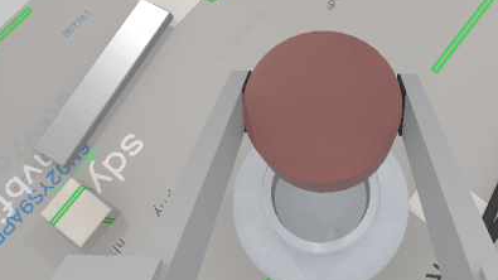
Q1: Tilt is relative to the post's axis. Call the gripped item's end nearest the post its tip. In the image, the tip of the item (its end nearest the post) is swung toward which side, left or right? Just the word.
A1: right

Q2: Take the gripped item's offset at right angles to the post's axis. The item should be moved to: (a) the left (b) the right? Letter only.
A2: a

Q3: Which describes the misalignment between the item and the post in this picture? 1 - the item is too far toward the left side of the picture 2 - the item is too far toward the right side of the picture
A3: 2

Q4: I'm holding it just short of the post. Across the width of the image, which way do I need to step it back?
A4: To the left.

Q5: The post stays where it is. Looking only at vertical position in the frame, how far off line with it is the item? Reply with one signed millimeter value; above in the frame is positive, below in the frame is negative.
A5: +22 mm

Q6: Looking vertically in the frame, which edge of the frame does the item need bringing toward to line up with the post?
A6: The bottom edge

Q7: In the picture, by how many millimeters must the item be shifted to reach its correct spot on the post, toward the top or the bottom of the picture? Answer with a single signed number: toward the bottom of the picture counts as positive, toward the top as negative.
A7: +22 mm
